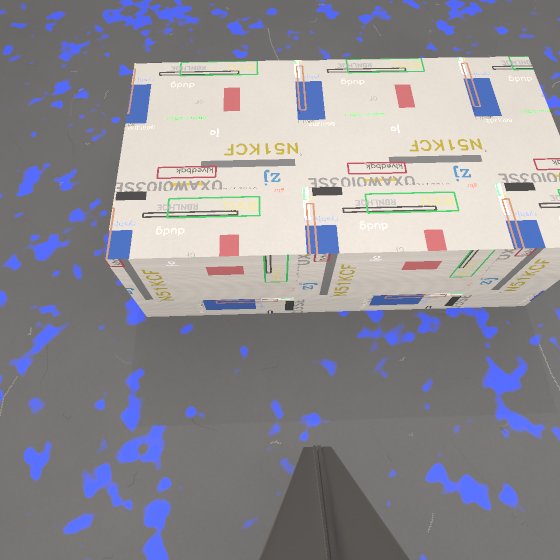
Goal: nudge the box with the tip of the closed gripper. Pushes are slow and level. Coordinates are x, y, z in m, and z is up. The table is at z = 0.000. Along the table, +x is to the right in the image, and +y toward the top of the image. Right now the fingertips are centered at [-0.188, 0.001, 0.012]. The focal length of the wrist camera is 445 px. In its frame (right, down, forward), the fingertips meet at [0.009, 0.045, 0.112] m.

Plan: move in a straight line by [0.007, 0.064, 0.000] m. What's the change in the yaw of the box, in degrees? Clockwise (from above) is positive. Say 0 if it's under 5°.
0
